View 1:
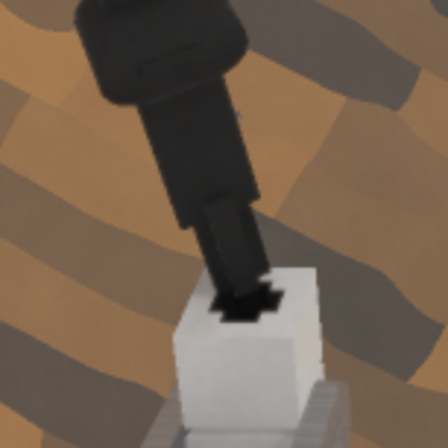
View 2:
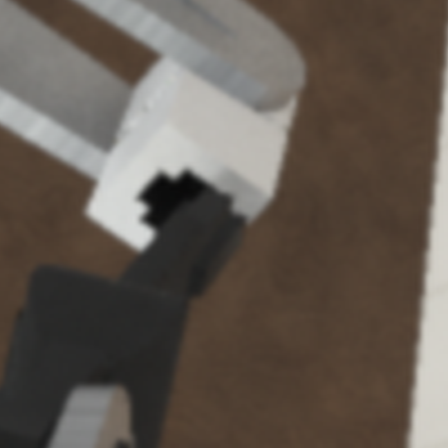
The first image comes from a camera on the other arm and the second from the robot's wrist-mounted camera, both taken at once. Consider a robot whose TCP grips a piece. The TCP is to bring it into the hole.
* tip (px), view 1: (241, 276)
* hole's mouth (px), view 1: (246, 301)
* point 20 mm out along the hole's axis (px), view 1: (228, 124)
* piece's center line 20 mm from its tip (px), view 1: (192, 129)
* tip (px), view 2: (214, 221)
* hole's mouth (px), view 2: (179, 205)
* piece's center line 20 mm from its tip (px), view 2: (143, 307)
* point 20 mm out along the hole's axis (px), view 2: (135, 341)
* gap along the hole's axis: 0.8 mm
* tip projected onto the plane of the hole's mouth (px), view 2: (216, 215)
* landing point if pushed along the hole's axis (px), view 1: (242, 283)
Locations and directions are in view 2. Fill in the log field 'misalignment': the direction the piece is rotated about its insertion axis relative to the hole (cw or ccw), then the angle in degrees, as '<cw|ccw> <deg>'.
ccw 28
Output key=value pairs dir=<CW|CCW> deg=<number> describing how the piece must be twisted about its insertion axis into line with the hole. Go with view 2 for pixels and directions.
dir=CW deg=28
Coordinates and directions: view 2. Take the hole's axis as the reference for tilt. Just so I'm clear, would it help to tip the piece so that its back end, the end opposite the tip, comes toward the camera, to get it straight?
No
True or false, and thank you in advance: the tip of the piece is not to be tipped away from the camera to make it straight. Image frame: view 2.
True
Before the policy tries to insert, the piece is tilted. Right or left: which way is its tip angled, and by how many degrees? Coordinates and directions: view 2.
Right, 10 degrees
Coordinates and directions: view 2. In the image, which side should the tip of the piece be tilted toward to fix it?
Left
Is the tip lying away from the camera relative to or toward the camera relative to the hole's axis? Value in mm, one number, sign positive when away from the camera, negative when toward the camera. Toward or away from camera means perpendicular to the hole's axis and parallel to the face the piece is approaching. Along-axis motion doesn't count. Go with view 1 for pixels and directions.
3.3
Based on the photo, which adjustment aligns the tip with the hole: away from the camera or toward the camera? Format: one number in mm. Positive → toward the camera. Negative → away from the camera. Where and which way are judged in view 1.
3.3
